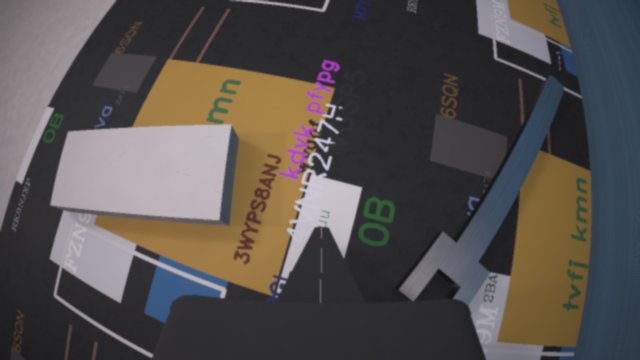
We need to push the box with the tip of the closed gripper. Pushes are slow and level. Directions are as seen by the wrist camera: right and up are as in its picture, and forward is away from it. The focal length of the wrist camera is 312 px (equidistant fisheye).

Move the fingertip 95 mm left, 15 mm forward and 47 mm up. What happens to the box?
It slides, and turns counterclockwise by about 5° (seen from above).
